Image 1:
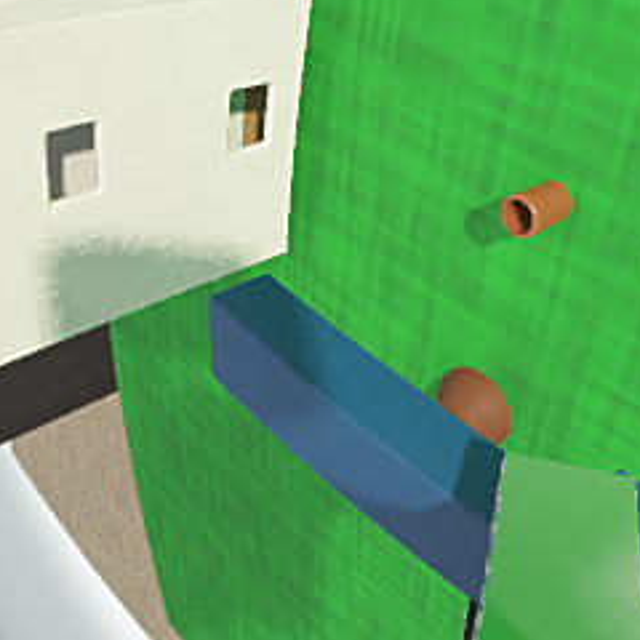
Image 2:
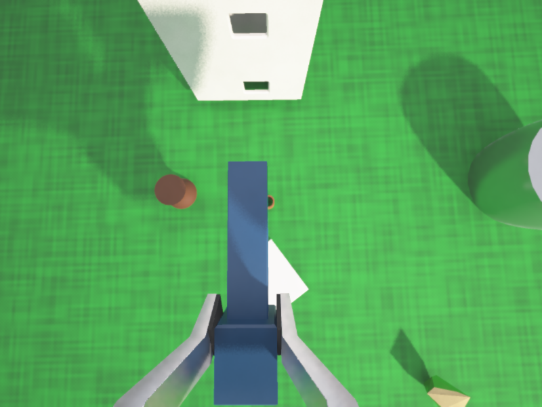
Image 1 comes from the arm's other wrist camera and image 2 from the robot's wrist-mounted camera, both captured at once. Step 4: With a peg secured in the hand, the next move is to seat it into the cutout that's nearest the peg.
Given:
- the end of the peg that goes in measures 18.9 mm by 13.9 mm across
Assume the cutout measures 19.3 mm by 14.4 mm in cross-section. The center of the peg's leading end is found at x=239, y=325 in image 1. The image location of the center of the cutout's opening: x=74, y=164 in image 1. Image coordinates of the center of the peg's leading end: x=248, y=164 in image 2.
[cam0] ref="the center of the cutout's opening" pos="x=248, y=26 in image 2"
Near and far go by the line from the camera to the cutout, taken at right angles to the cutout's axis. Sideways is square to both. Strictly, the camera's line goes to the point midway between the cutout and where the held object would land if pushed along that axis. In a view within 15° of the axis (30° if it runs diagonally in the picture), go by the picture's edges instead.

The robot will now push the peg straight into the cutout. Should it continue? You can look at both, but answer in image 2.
Yes. It's lined up and straight, so push it straight in.
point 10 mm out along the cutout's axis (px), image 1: x=90, y=181
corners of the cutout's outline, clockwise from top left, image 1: x=47, y=135, x=98, y=122, x=100, y=192, x=52, y=206
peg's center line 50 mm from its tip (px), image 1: x=431, y=484
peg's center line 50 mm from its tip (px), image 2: x=248, y=265
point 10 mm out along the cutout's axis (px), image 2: x=248, y=44
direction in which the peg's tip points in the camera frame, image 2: [-0.01, -1.00, 0.09]
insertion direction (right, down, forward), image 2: [-0.01, -1.00, 0.09]
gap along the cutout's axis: 75.4 mm
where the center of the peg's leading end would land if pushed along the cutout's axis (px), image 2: x=248, y=27
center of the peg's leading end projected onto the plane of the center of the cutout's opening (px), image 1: x=75, y=164
